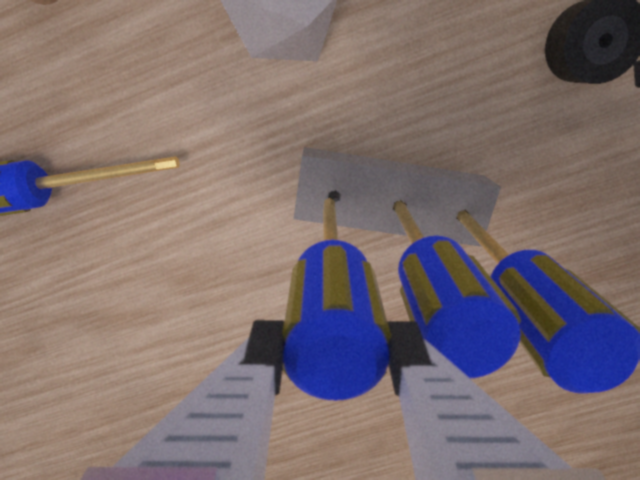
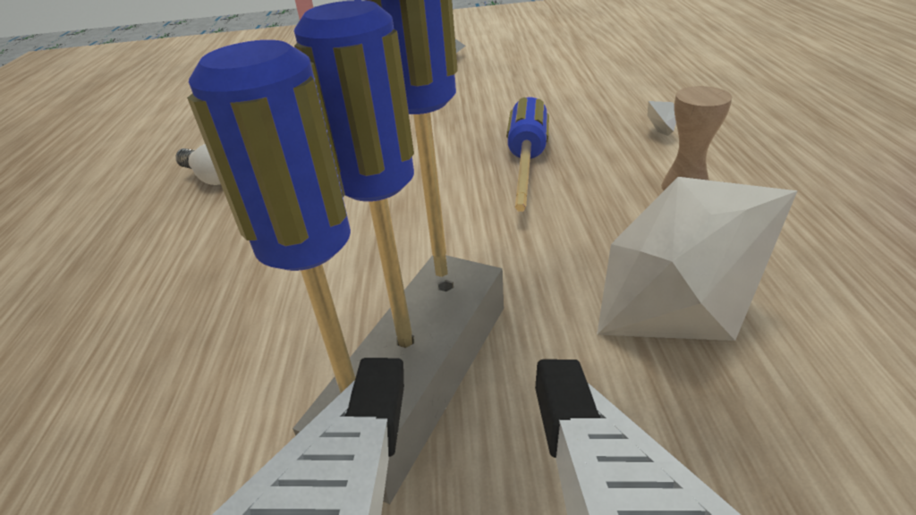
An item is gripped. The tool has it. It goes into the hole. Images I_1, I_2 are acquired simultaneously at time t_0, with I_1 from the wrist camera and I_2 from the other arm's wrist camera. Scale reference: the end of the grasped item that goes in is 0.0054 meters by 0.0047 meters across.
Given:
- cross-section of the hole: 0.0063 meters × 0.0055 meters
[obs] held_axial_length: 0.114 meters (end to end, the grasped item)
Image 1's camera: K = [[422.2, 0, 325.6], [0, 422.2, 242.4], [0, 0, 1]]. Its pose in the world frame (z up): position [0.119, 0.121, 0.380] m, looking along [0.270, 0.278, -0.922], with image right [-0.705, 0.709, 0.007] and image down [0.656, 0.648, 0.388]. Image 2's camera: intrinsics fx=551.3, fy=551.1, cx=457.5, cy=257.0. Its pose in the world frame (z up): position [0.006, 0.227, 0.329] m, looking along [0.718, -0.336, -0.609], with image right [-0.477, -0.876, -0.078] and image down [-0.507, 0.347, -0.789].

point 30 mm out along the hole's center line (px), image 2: (437, 220)
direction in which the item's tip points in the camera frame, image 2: [0.08, 0.79, 0.61]
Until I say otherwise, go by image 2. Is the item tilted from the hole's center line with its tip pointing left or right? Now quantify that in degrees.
0 degrees
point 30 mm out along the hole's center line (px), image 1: (336, 218)
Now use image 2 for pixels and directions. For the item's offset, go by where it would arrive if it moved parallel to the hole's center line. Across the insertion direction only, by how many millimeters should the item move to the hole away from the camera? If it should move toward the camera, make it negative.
-3.0 mm
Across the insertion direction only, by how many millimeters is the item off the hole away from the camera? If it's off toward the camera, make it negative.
+3.0 mm
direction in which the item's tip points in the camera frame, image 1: [-0.01, -0.39, 0.92]
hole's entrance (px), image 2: (445, 285)
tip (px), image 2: (441, 273)
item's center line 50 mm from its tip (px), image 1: (331, 246)
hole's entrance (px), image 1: (334, 196)
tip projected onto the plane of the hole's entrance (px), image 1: (329, 200)
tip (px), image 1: (329, 203)
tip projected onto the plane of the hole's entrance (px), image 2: (442, 280)
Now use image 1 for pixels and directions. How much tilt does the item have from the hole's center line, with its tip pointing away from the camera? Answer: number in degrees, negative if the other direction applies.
0
